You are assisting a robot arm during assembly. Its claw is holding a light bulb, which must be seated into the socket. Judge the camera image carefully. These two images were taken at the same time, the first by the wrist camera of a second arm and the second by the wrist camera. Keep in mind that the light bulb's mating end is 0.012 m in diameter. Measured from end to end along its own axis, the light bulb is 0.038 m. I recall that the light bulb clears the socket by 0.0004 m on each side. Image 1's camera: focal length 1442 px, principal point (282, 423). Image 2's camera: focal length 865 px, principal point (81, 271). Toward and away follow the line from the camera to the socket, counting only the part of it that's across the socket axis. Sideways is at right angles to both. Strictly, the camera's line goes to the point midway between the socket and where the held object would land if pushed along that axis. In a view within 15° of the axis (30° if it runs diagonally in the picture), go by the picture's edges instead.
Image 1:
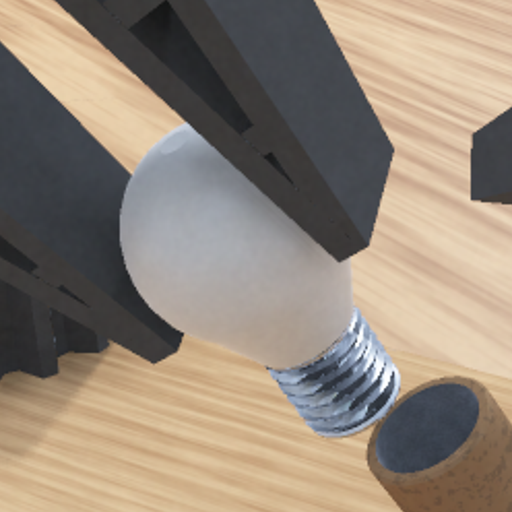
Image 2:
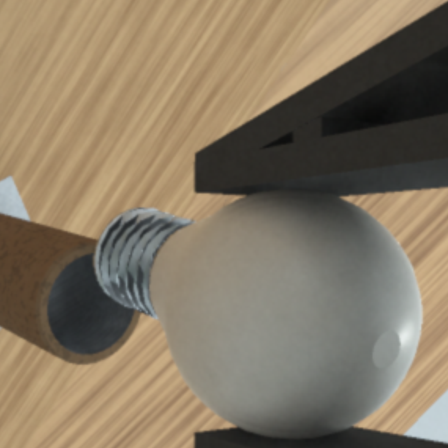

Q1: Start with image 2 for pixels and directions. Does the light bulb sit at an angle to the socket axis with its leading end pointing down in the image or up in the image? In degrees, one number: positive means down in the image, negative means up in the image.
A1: -3
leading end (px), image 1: (355, 401)
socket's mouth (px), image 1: (426, 427)
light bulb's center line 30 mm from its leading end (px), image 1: (216, 201)
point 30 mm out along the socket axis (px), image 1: (280, 231)
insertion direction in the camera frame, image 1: [0.53, 0.64, 0.56]
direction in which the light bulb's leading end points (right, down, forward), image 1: [0.49, 0.65, 0.58]
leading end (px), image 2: (133, 254)
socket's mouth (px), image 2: (93, 304)
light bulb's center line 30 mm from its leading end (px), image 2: (318, 324)
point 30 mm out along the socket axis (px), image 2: (258, 370)
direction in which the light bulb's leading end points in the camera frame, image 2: [-0.50, -0.22, 0.83]
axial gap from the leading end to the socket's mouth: 5 mm
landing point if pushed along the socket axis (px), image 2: (113, 249)
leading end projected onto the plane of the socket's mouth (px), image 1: (375, 427)
